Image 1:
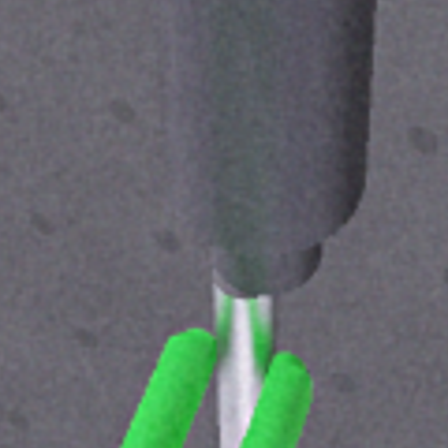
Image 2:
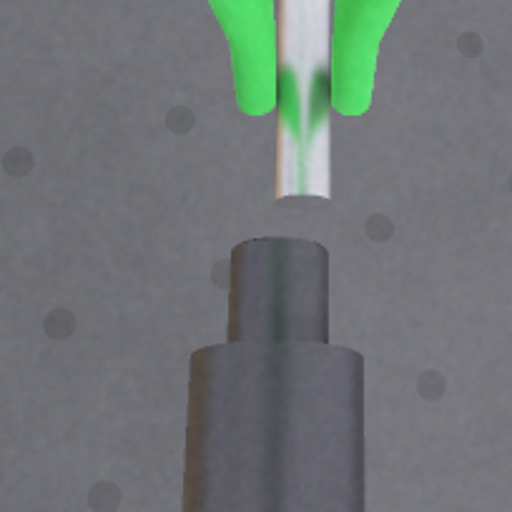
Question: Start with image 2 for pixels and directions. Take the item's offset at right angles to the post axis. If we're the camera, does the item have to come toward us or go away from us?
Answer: away from us
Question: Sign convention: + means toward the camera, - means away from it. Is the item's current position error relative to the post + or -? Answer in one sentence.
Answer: The error is +.
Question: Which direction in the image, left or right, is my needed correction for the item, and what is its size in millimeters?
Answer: Right, 3 mm
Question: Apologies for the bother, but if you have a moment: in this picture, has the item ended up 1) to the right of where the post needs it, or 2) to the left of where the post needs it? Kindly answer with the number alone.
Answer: 2
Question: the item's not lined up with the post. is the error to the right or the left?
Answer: to the left
